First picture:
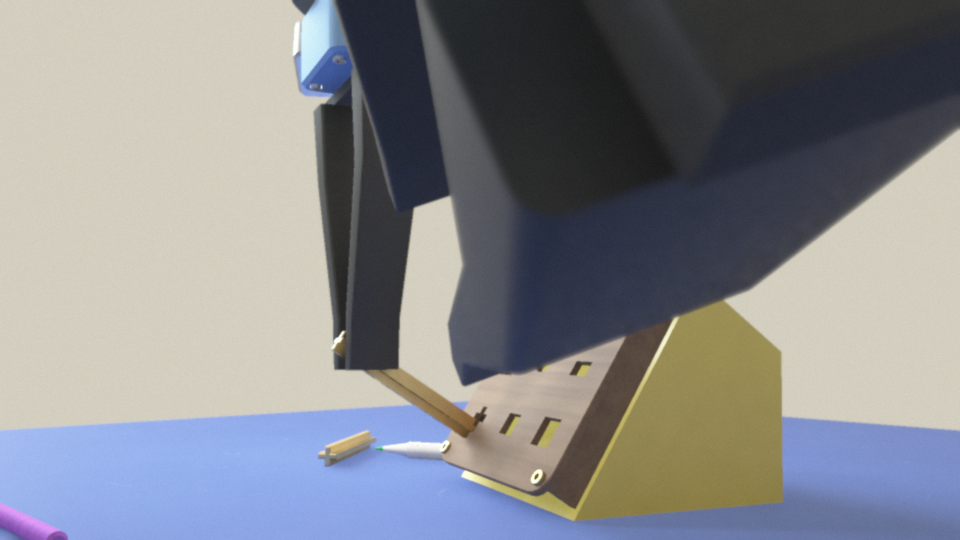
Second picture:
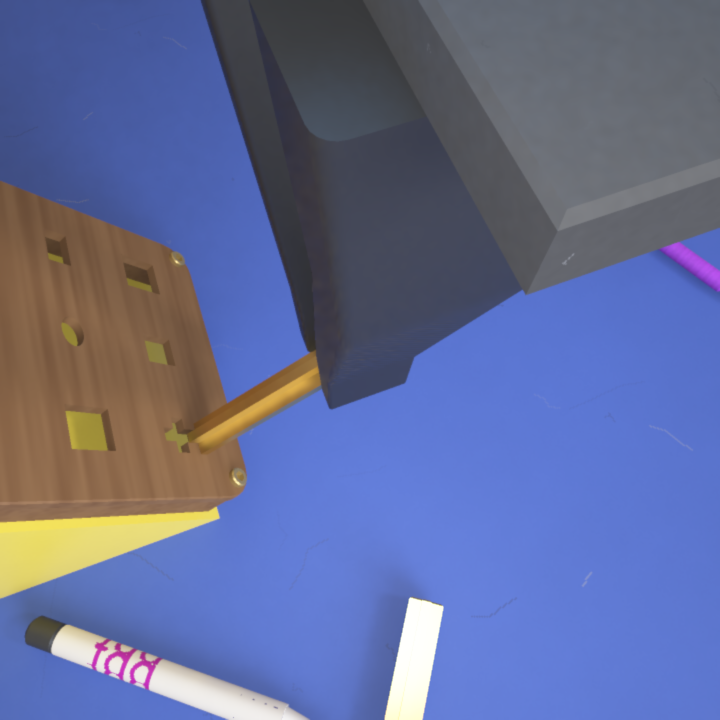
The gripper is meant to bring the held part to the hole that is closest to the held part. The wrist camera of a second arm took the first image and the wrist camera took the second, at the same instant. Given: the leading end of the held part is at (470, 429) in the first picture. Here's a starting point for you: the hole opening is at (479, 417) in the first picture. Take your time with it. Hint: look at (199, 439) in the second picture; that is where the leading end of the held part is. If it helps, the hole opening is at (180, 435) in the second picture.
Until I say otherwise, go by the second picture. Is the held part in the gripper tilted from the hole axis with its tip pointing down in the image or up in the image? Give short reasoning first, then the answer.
Tip at (199, 439)
30 mm back along its center line: (280, 391)
If it were straight, that would be at (278, 387)
The difference has a component of 4.9 px down in the image
At about 3.97 px/mm, that's 4.9 / 3.97 = 1.2 mm
Its rear end leans asin(1.2 / 30) = 2° that way, so its tip points up in the image
Answer: up
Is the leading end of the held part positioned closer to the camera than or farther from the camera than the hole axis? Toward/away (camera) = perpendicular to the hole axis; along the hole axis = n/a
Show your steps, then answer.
The second picture: tip at (199, 439), hole at (180, 435)
The first picture: tip at (470, 429), hole at (479, 417)
Let g be the gap along the axis, d the offset away from the second picture's camera, and s the offset downward in the second picture
s ≈ 3.9 mm
In the second picture it looks 3.3 mm out along the axis: 0.75 g + 0.66 d - 0.01 s = 3.3
In the first picture it looks 0.3 mm out along the axis: 0.91 g - 0.26 d + 0.33 s = 0.3
Solving: g = 0.3 mm, d = 4.7 mm
Answer: farther
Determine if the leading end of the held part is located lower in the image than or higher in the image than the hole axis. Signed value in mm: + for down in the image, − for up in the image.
+3.9
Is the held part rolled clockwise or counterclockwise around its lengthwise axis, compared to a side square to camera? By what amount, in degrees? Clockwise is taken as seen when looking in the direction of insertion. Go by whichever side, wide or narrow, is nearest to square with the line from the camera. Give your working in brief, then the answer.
Across its tip, its midline runs from (196, 426) to (202, 453)
Square to the camera, that would run from (191, 427) to (206, 452)
So it's rolled about 24° clockwise
Answer: clockwise, 24°
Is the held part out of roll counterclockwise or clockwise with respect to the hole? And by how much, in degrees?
counterclockwise, 2°
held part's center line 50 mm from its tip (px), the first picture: (372, 363)
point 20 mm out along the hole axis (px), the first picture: (442, 391)
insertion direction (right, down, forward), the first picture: [0.74, 0.59, 0.31]
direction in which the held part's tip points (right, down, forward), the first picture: [0.77, 0.58, 0.28]
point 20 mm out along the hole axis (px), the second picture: (231, 399)
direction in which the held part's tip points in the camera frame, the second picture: [-0.79, 0.46, 0.42]
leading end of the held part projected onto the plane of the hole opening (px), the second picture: (198, 440)
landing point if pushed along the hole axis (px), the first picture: (471, 429)
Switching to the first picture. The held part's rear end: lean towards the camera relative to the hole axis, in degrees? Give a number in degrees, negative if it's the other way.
-2
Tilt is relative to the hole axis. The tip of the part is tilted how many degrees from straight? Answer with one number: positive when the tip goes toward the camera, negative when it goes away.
+2°
